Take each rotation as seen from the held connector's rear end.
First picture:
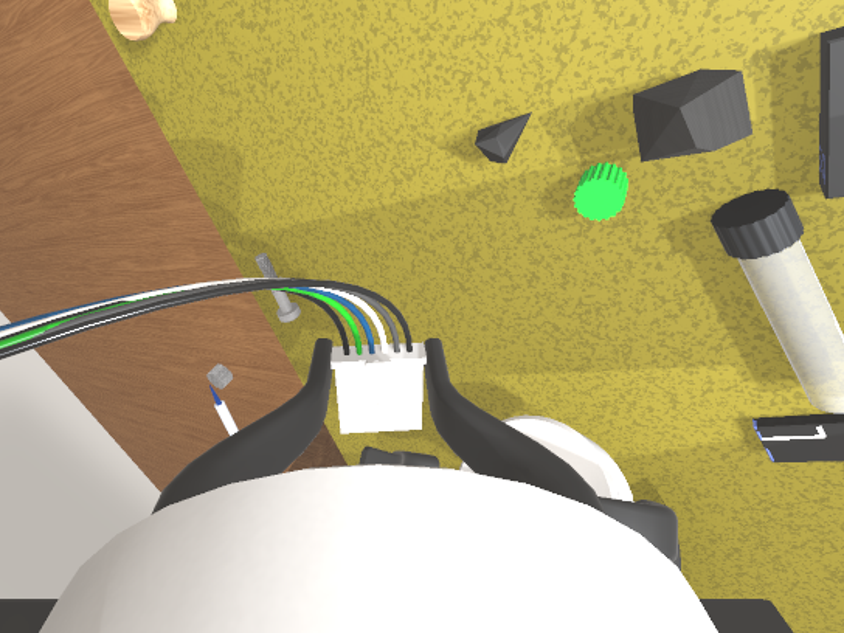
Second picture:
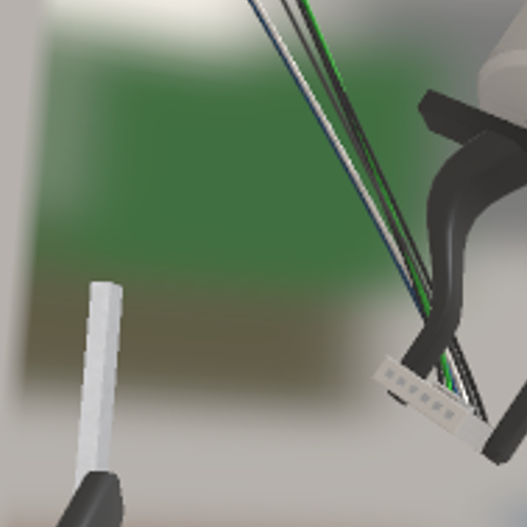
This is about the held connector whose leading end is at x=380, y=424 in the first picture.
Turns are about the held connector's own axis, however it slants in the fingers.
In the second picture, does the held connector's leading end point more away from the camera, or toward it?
Toward
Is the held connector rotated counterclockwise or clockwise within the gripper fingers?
Counterclockwise
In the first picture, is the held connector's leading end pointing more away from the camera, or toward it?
Away
